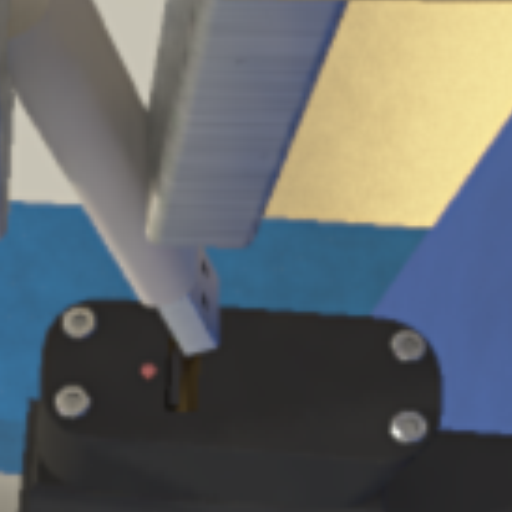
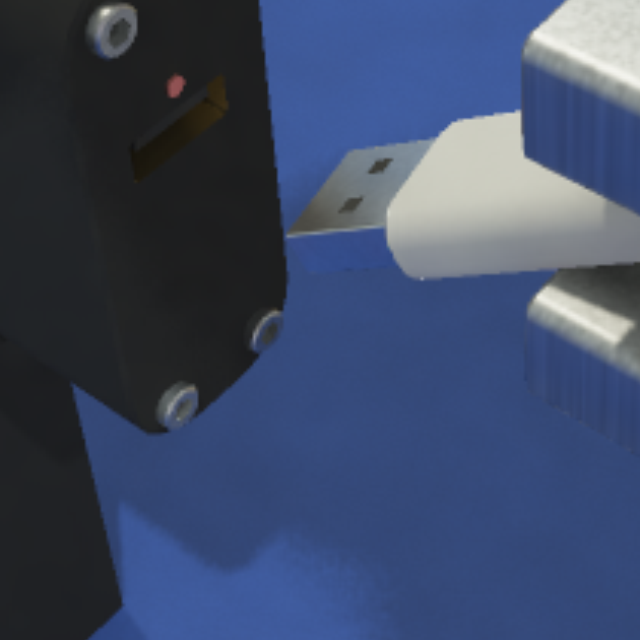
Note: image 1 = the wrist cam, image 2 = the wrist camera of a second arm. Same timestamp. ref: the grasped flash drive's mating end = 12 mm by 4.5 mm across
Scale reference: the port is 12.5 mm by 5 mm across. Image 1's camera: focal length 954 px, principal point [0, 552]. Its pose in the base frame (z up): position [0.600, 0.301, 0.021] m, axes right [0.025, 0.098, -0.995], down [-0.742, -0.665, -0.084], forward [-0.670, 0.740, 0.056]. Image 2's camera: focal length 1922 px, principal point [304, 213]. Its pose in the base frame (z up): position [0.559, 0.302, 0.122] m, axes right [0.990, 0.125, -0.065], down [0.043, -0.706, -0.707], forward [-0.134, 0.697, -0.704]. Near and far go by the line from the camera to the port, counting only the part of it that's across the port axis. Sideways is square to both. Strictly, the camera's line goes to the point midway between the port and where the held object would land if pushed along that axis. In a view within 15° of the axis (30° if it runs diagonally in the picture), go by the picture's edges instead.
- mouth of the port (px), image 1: [182, 374]
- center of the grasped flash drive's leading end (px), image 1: [202, 316]
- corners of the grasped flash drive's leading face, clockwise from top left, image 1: [187, 287], [219, 278], [218, 348], [185, 356]
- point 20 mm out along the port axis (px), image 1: [205, 309]
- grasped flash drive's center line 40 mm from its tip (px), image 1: [71, 77]
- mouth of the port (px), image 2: [179, 128]
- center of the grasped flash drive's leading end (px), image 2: [328, 211]
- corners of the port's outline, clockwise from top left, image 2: [128, 145], [222, 72], [227, 112], [135, 185]
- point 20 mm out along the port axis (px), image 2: [345, 221]
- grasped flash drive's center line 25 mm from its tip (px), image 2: [564, 184]
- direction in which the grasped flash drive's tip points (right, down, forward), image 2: [-0.73, 0.08, 0.68]
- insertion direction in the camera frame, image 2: [-0.75, -0.43, 0.50]
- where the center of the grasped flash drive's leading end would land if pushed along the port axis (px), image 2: [179, 127]
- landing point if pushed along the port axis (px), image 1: [182, 374]

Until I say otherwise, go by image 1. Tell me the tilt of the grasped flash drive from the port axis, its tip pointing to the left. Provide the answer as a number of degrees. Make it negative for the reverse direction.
-31.3

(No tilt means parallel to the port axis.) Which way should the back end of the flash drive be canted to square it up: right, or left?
It should be canted right.

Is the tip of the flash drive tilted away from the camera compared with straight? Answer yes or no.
no

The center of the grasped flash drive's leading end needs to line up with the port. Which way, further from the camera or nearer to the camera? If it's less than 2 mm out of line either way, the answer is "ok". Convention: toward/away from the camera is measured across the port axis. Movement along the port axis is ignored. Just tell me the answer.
ok

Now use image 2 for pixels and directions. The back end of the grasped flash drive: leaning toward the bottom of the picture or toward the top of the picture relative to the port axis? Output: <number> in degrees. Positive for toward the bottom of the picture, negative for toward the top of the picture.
-26.0
